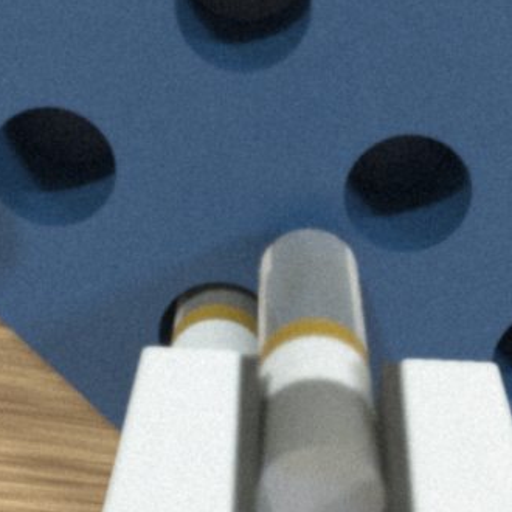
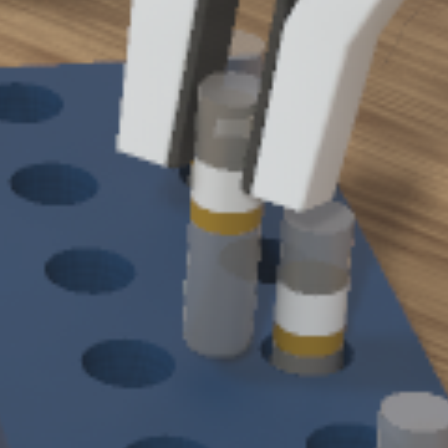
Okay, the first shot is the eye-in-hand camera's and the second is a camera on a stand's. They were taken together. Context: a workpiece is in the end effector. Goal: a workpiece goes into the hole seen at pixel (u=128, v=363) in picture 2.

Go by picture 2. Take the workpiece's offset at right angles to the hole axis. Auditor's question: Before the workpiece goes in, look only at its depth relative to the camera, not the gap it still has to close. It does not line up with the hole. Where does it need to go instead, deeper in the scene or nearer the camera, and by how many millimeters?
Nearer the camera, 2 mm
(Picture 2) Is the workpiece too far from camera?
Yes
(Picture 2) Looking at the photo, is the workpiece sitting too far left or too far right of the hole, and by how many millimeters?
Too far right, 12 mm
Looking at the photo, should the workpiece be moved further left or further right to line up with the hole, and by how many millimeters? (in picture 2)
Further left, 12 mm
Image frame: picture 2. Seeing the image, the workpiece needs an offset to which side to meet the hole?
The left
